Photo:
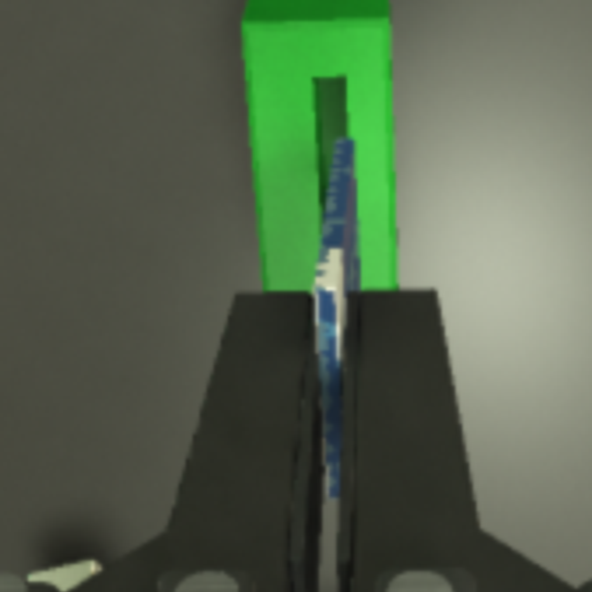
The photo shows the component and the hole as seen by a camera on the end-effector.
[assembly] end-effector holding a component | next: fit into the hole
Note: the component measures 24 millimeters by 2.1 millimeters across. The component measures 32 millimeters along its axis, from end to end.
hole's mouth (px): (334, 173)
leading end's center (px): (349, 233)
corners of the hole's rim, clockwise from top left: (312, 76), (345, 75), (354, 263), (323, 264)
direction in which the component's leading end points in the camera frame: [0.09, -0.42, 0.90]
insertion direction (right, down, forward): [0.05, -0.42, 0.91]
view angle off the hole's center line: 26°
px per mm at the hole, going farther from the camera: 7.2
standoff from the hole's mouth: 14.1 mm
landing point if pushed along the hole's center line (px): (352, 178)
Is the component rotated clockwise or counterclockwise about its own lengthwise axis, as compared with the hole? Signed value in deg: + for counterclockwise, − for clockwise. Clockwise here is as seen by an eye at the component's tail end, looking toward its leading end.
0
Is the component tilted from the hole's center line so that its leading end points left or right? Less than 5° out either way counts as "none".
none
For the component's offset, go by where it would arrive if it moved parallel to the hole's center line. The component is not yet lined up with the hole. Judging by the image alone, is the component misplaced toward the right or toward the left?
Toward the right
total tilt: 2°
